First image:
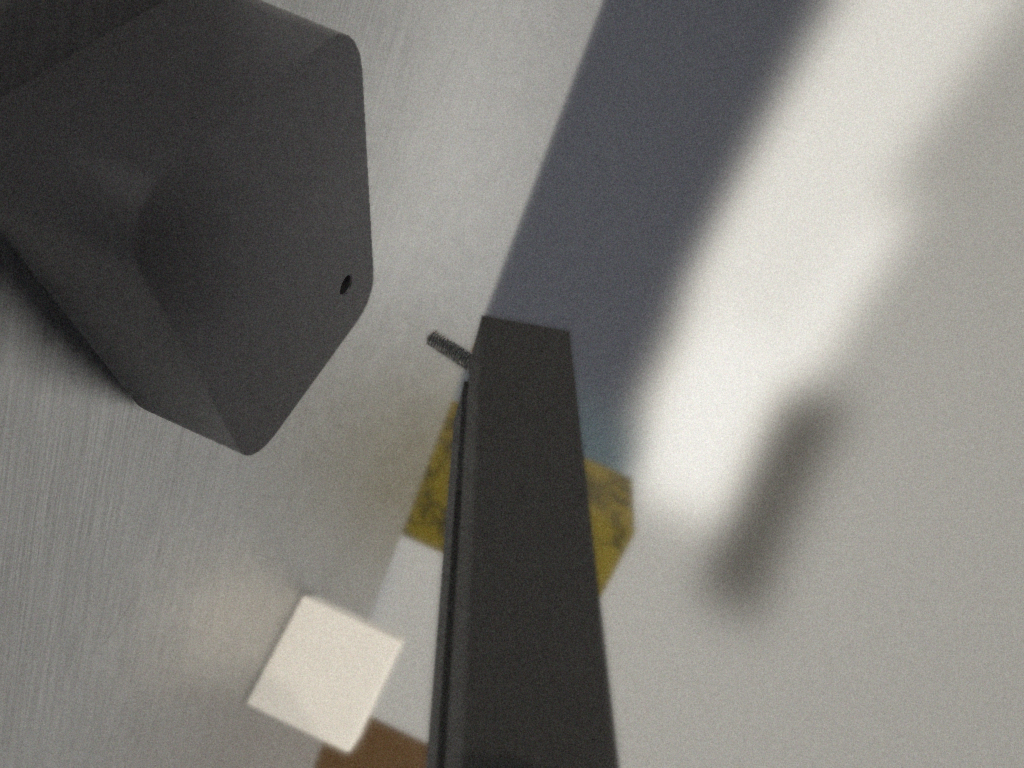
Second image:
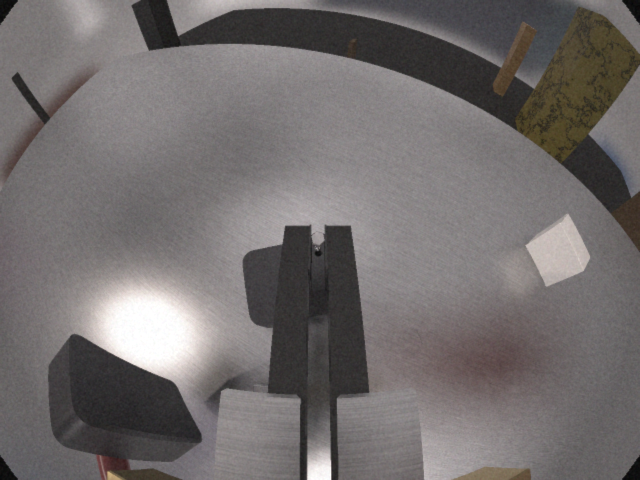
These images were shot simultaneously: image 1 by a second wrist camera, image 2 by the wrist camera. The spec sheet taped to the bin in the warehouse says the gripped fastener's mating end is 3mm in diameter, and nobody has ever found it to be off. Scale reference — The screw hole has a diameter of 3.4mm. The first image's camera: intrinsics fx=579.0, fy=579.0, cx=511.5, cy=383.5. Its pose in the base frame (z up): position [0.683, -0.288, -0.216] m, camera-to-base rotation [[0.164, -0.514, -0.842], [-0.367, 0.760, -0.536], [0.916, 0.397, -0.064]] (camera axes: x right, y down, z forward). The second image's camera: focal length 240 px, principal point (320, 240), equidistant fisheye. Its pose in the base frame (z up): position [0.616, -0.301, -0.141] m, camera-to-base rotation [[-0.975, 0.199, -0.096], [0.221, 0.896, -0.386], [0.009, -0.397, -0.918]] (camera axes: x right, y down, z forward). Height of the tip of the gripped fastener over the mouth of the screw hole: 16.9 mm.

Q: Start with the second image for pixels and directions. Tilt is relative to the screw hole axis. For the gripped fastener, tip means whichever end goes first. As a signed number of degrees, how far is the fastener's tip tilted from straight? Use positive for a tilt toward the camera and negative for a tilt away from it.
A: -13°

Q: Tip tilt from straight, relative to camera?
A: 13° away from the camera.

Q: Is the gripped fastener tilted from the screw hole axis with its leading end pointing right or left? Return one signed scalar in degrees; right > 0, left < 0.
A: 0

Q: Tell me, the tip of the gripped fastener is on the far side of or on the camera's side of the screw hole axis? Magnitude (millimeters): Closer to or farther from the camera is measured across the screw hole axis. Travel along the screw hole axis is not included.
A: Camera's side, 3.6 mm

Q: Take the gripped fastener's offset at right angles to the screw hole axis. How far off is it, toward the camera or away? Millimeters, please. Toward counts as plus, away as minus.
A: +3.6 mm

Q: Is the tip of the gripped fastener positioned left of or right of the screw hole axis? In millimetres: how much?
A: Left, 0.4 mm

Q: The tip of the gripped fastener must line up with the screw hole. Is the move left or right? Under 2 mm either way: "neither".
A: neither
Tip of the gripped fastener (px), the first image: (431, 336)
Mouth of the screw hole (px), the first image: (346, 285)
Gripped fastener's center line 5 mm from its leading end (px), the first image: (456, 353)
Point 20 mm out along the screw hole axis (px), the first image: (457, 333)
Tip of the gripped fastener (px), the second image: (317, 247)
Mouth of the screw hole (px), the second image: (318, 252)
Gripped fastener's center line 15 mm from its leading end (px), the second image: (317, 240)
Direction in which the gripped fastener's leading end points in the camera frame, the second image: [-0.02, 0.19, 0.98]
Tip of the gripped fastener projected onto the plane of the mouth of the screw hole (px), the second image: (317, 259)
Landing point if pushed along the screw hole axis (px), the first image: (334, 295)

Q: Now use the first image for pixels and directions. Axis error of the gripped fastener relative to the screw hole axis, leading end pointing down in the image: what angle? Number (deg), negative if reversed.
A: -9

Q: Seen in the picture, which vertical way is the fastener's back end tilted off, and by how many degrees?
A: Down, 9°
